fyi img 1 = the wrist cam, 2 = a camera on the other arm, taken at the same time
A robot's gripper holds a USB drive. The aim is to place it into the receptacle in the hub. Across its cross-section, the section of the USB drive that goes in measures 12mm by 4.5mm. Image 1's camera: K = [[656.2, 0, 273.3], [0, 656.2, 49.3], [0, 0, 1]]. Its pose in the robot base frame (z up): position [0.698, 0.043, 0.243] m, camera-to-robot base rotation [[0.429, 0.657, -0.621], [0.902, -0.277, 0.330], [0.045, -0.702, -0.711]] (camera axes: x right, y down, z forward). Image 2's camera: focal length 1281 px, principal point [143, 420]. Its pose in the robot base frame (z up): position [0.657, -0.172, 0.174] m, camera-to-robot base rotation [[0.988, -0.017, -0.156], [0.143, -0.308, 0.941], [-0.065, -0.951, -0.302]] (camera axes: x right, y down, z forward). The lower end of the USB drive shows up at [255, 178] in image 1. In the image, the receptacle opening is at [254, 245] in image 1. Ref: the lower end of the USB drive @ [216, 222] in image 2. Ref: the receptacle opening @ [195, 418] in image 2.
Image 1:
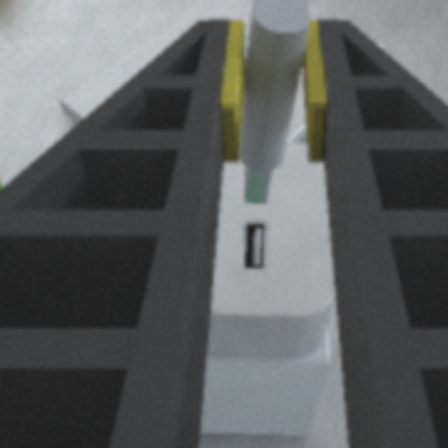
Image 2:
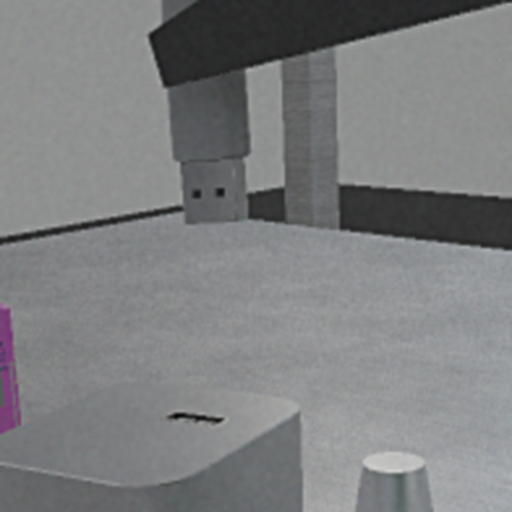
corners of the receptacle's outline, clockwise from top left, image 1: [245, 222], [264, 223], [263, 268], [243, 268]
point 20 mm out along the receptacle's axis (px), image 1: [256, 201]
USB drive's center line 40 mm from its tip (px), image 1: [278, 18]
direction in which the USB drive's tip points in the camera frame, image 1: [-0.11, 0.75, 0.66]
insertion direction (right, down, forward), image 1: [-0.05, 0.70, 0.71]
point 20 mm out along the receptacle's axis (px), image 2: [190, 324]
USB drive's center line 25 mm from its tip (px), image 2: [206, 89]
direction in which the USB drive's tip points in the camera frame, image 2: [0.09, 0.97, 0.21]
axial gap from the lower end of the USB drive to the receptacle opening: 41.0 mm
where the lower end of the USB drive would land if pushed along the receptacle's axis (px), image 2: [226, 424]
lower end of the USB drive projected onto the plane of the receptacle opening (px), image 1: [251, 274]
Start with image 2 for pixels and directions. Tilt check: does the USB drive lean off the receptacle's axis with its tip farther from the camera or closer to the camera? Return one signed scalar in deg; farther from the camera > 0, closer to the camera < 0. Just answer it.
-5
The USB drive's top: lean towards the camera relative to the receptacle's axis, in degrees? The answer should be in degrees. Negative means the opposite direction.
-5
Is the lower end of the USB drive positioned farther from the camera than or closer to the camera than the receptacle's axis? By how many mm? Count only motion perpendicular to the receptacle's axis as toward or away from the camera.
closer, 4.6 mm
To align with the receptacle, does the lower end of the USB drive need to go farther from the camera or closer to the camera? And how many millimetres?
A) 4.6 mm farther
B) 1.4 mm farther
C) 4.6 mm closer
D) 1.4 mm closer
A
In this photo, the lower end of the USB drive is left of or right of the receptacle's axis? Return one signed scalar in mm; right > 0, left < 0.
6.3
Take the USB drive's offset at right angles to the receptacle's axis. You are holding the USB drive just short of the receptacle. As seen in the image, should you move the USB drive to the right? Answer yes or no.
No
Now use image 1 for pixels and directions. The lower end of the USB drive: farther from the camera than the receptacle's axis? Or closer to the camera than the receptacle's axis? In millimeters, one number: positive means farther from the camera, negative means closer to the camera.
-7.8
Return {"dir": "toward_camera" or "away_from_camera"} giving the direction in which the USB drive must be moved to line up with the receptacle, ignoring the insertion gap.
{"dir": "away_from_camera"}
